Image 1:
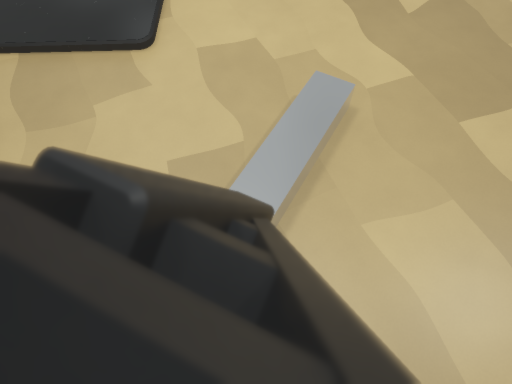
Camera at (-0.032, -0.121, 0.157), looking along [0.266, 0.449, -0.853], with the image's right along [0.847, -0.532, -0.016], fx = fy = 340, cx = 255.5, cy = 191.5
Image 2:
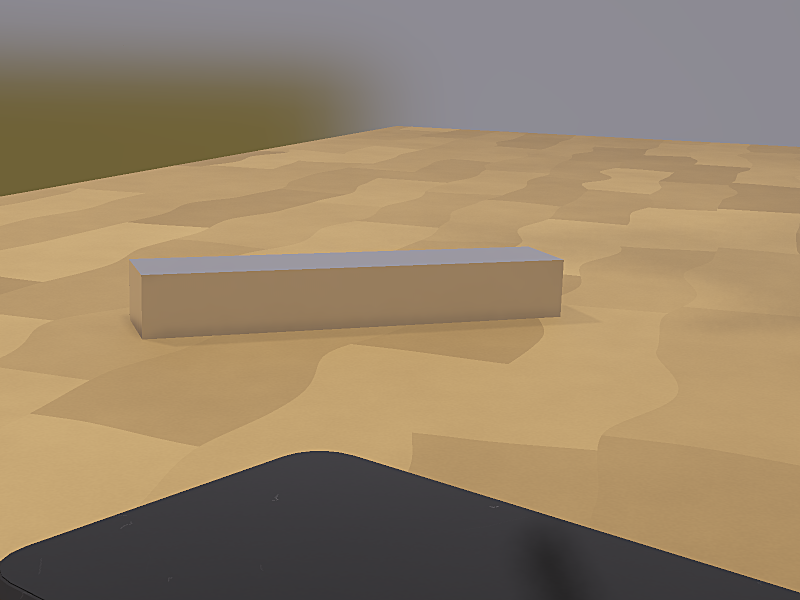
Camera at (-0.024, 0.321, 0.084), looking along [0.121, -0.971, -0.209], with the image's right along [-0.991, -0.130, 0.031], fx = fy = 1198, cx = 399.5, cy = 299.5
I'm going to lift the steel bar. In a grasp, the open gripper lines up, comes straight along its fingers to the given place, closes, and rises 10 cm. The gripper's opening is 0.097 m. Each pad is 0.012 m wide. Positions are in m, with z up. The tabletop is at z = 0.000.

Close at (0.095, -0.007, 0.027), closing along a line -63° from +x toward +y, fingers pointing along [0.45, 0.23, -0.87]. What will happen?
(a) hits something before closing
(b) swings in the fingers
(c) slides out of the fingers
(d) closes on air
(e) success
d
